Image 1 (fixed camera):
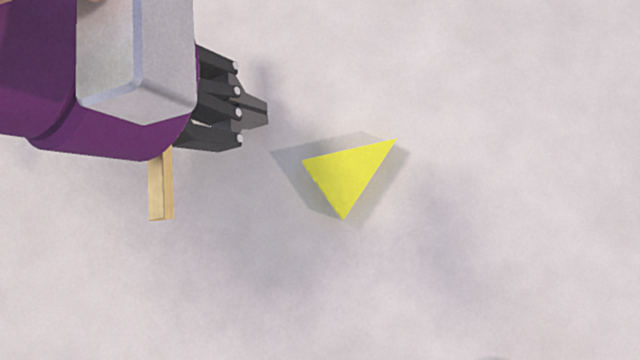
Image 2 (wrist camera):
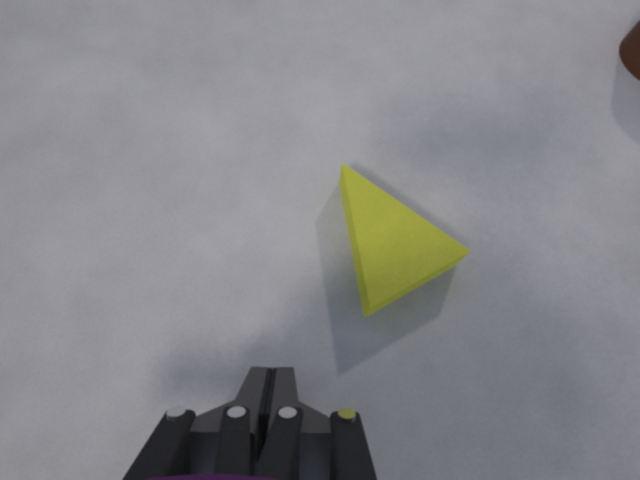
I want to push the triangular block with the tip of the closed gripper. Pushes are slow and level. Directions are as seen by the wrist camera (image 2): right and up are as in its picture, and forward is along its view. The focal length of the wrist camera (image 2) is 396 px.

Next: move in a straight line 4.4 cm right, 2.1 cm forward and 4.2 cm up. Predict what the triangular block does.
It slides, and turns counterclockwise by about 40° (seen from above).
